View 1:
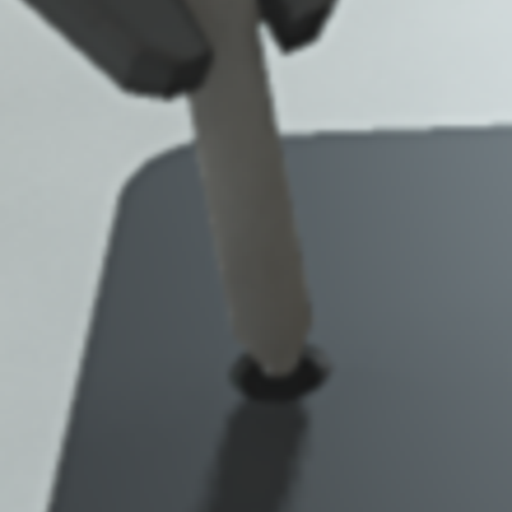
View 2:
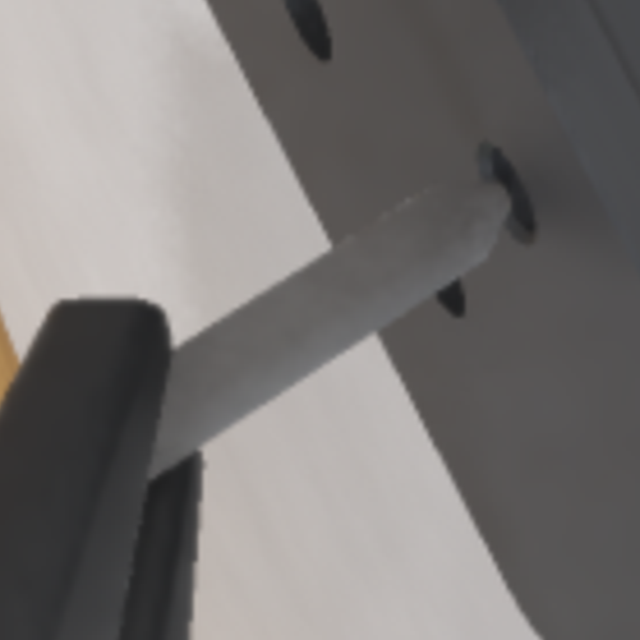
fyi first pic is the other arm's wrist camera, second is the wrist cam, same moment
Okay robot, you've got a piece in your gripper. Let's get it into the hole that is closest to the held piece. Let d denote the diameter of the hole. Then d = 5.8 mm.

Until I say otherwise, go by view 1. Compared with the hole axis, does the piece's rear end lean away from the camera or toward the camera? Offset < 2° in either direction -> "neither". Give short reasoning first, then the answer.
Tip at (280, 368)
20 mm back along its center line: (230, 100)
If it were straight, that would be at (248, 118)
The difference has a component of 23.5 px away from the camera
At about 8.09 px/mm, that's 23.5 / 8.09 = 2.9 mm
Its rear end leans asin(2.9 / 20) = 8° that way, so its tip points toward the camera
Answer: away

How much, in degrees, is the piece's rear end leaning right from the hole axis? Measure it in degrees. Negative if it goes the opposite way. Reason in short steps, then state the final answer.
Tip at (280, 368)
20 mm back along its center line: (230, 100)
If it were straight, that would be at (248, 118)
The difference has a component of 15.8 px left
At about 15.52 px/mm, that's 15.8 / 15.52 = 1.0 mm
Its rear end leans asin(1.0 / 20) = 3° that way, so its tip points right
Answer: -3
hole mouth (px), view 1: (280, 371)
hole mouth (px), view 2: (506, 194)
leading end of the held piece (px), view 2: (501, 194)
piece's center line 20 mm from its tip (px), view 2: (234, 367)
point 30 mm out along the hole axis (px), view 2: (51, 405)
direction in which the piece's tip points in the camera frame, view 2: [0.74, -0.51, 0.44]
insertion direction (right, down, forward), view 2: [0.83, -0.41, 0.37]
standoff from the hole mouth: 0.3 mm
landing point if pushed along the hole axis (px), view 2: (505, 193)
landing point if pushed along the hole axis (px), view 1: (281, 372)

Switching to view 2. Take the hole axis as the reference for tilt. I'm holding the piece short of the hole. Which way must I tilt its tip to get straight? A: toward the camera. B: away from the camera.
A

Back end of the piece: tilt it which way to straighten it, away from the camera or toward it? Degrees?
Away from the camera, 5°
